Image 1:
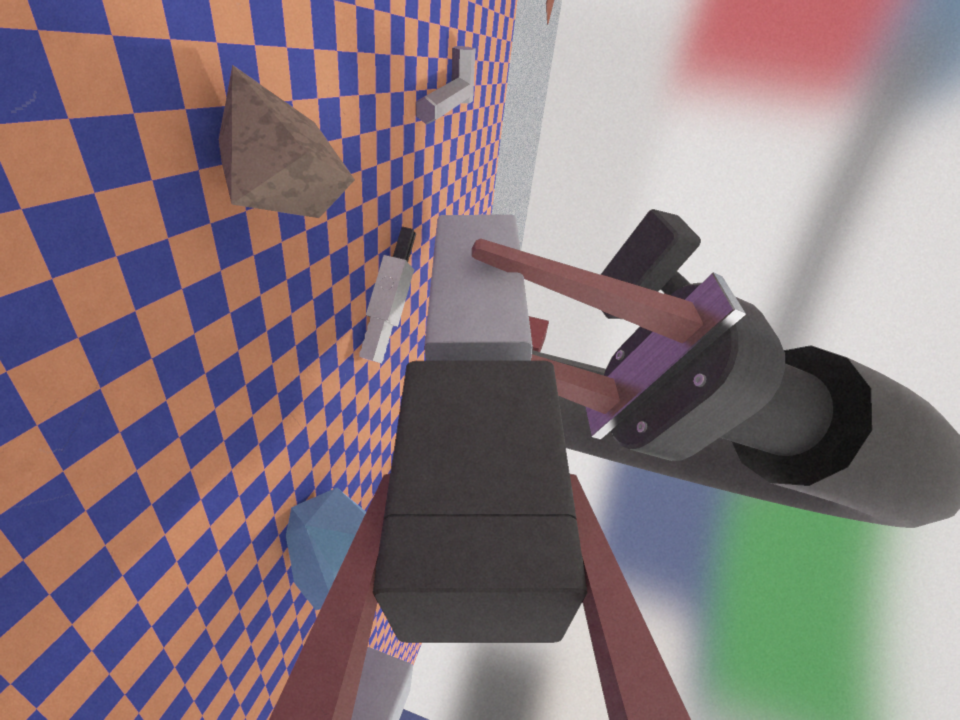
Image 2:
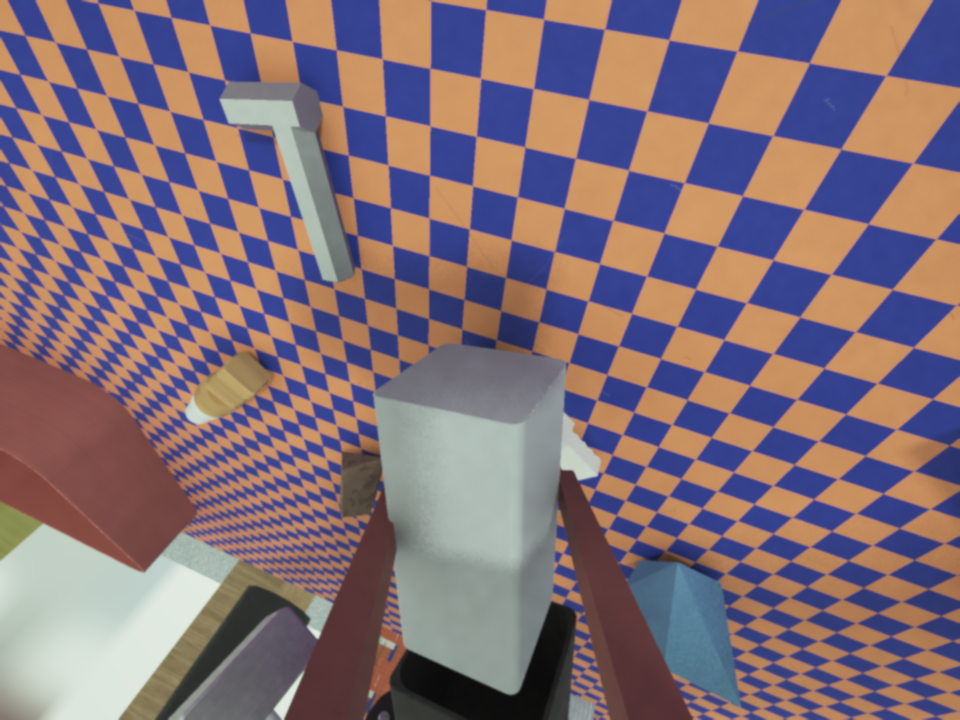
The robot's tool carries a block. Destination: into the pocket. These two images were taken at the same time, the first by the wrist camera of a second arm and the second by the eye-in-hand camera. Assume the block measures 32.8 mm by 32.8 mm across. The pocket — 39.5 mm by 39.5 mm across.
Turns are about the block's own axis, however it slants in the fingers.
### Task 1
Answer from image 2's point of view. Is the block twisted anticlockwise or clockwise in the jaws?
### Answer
clockwise
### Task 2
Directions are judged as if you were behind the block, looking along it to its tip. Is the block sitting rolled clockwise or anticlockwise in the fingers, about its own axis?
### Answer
clockwise
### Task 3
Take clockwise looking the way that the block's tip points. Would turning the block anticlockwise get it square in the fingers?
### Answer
yes
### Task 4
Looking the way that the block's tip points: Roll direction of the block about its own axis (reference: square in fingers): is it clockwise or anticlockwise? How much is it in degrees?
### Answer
clockwise, 25°
